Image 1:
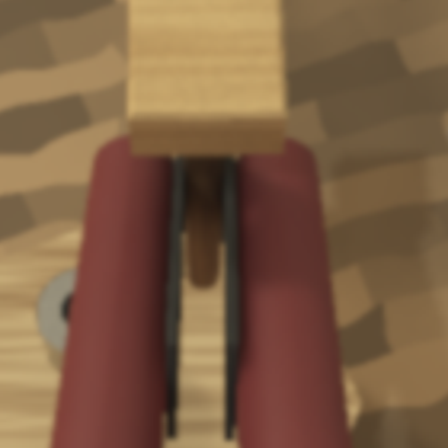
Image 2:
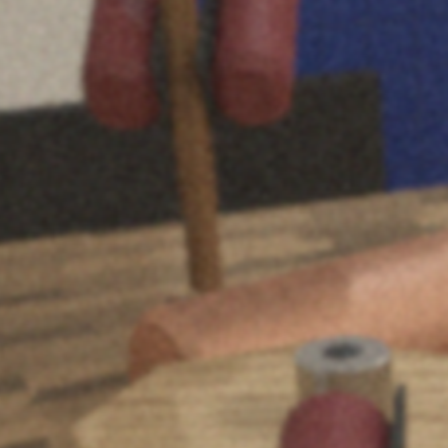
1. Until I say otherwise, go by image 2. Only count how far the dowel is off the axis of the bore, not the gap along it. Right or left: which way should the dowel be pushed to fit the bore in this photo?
It should be pushed to the right.
